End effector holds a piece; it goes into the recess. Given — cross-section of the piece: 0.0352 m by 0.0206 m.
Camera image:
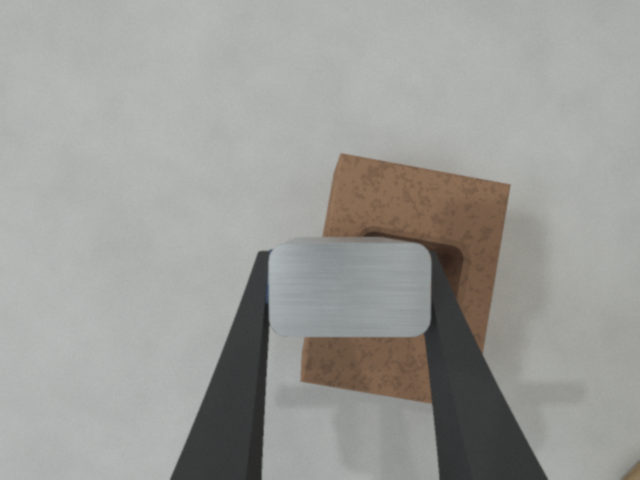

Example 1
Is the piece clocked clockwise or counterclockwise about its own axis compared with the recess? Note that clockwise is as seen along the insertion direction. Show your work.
Across its leading end, its midline runs from [286, 268] to [392, 268]
Matched to the recess, that would run from [287, 258] to [391, 277]
So it's rolled about 10° counterclockwise
Answer: counterclockwise
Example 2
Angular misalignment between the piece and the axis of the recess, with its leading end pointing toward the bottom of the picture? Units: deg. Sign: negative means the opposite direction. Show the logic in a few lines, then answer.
Leading end at [339, 268]
30 mm back along its center line: [345, 279]
If it were straight, that would be at [348, 273]
The difference has a component of 6.0 px toward the bottom of the picture
At about 3.87 px/mm, that's 6.0 / 3.87 = 1.6 mm
Its tail end leans asin(1.6 / 30) = 3° that way, so its leading end points toward the top of the picture
Answer: -3
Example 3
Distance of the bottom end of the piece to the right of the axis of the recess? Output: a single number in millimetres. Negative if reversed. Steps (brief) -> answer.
Leading end at [339, 268], recess at [410, 269]
Gap along the axis ≈ 2.5 mm
Pushed straight in, it lands at [338, 267]
Its miss has a component of 71.4 px left
Scale that way ≈ 2.93 px/mm
Offset = 71.4 / 2.93 = 24.4 mm
Answer: -24.4
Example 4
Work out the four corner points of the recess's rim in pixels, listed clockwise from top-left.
[363, 229], [467, 247], [457, 310], [352, 292]
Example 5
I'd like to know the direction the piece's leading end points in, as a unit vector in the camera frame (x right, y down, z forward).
[0.00, -0.03, 1.00]
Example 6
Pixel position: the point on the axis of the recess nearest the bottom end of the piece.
[412, 270]
